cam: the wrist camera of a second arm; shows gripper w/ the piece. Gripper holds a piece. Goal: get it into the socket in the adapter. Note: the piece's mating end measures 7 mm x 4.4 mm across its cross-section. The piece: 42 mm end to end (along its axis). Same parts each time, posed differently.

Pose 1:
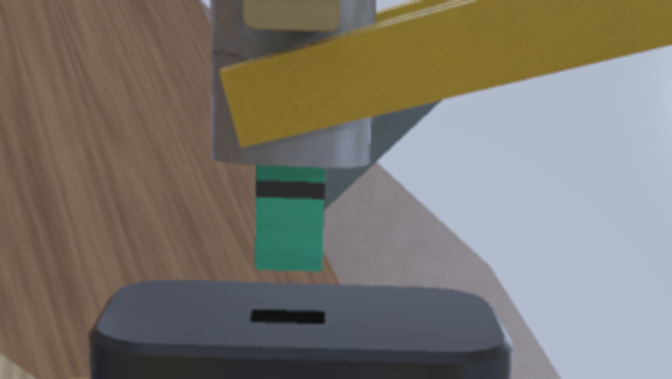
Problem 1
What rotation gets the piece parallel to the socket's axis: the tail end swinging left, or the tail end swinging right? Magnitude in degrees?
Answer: 0.0°

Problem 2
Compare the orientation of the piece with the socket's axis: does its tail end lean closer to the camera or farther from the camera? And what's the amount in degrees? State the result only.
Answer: 0.0°

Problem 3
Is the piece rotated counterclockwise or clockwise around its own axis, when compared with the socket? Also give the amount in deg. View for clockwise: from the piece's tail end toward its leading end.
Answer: 0.0°
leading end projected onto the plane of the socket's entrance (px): (288, 316)

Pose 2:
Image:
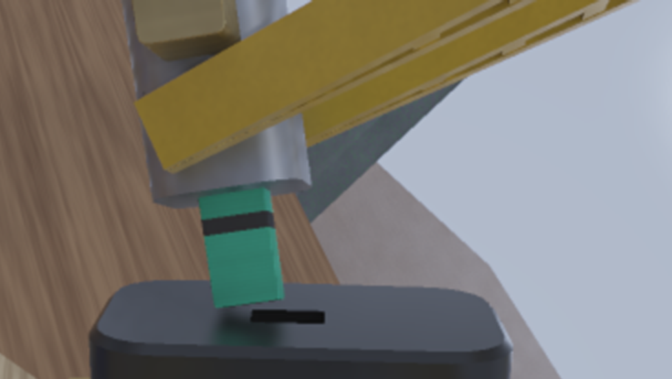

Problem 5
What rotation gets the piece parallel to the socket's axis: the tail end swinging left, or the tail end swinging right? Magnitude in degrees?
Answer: right, 9.0°

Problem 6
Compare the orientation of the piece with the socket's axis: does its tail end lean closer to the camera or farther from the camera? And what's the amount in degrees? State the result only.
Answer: farther, 16.0°

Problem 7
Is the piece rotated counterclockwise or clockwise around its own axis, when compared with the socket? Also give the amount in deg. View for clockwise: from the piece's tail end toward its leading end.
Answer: clockwise, 6.3°
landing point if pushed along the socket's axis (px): (250, 315)

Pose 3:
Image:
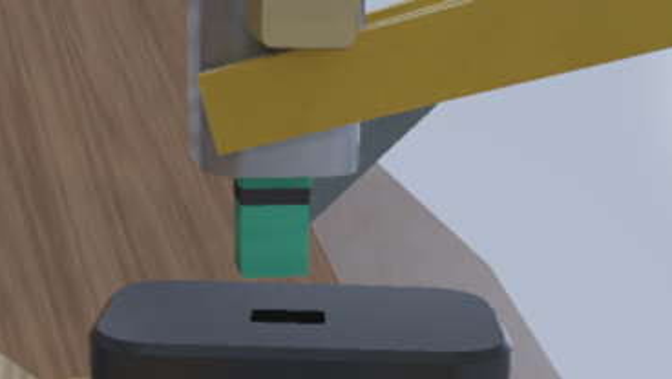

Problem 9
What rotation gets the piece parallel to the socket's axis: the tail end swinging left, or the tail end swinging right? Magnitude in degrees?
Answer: left, 0.1°

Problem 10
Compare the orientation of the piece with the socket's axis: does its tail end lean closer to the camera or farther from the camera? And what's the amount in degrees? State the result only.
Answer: closer, 3.5°

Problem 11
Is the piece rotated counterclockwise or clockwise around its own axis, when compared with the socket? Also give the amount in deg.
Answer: counterclockwise, 12.6°
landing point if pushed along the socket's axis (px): (269, 319)

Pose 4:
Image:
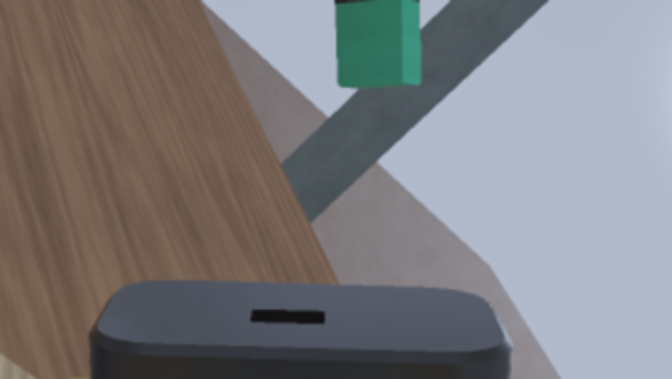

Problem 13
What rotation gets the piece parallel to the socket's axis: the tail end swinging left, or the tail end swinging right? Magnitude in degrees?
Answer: right, 3.8°

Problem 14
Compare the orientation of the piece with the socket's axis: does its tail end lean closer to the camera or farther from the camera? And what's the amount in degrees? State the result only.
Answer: farther, 9.0°

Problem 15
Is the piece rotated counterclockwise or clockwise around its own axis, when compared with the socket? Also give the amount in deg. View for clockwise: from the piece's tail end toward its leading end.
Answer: clockwise, 27.4°
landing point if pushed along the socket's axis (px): (368, 330)

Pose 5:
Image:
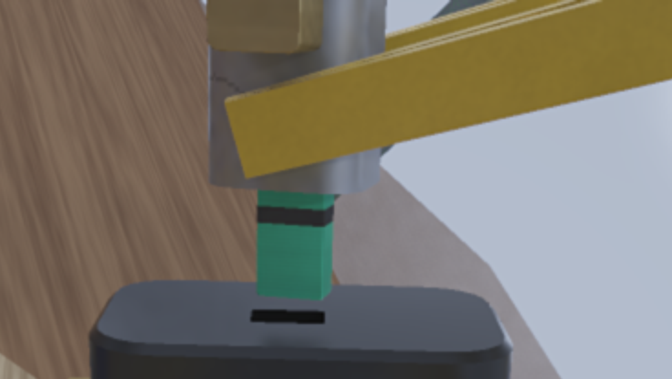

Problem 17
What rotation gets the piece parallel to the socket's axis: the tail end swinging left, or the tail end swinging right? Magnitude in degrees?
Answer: right, 0.2°

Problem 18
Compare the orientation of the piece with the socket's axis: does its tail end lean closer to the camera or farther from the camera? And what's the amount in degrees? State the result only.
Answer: farther, 2.3°

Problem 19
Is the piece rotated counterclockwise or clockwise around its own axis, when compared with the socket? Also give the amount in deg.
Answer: clockwise, 14.1°
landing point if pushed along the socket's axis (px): (293, 322)

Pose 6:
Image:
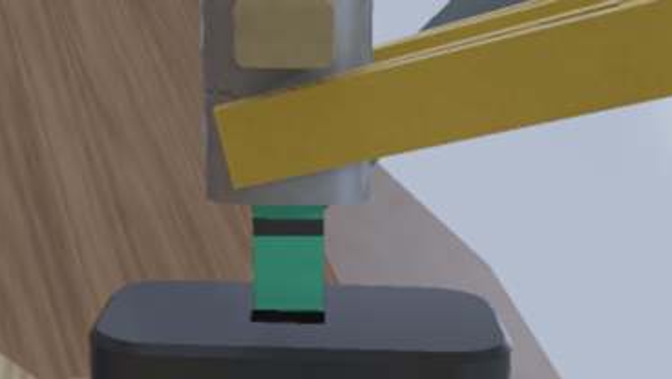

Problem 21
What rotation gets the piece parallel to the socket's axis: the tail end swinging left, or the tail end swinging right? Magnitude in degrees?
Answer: right, 1.4°

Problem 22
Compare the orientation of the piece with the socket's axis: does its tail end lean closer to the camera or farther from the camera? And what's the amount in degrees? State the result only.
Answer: 0.0°

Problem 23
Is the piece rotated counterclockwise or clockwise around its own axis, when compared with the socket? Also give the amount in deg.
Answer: 0.0°
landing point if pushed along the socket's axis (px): (288, 330)

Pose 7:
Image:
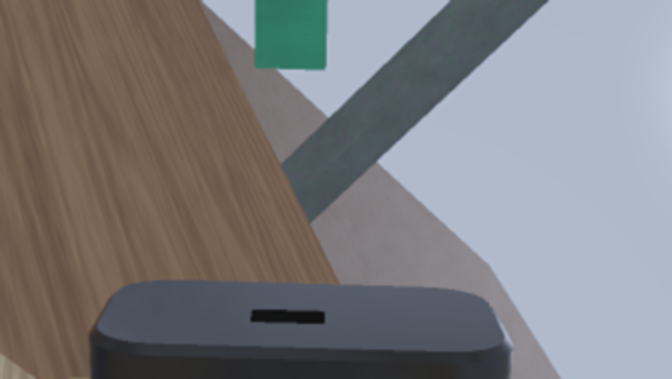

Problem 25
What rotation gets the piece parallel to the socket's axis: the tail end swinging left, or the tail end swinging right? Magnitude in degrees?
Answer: right, 0.1°

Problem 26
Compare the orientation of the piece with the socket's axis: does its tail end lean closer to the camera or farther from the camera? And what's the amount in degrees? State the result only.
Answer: closer, 0.4°

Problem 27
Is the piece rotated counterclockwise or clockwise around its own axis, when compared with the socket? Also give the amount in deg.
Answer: 0.0°
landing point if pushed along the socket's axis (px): (286, 316)

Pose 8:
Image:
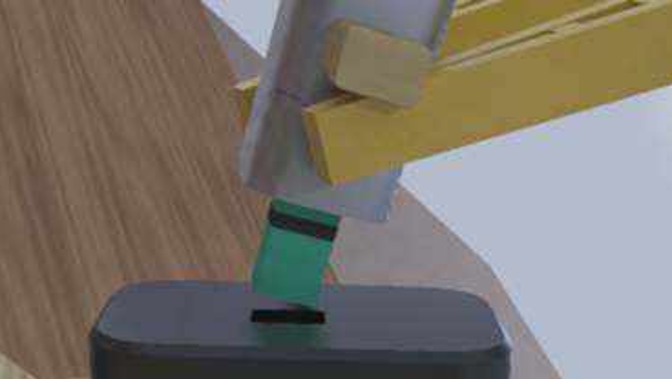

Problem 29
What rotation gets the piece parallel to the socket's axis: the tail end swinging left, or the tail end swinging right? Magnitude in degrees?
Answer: left, 14.6°

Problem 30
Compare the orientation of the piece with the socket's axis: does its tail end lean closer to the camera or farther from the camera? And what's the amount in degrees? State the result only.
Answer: closer, 0.8°

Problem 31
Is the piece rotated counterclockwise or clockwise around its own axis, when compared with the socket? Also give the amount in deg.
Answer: counterclockwise, 9.0°
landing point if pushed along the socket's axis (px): (281, 303)
